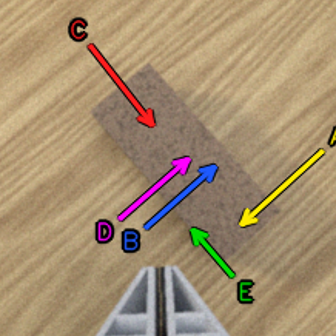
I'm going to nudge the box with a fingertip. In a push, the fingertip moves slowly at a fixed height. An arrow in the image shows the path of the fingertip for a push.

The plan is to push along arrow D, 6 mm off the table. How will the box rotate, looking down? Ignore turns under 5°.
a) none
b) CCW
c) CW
a
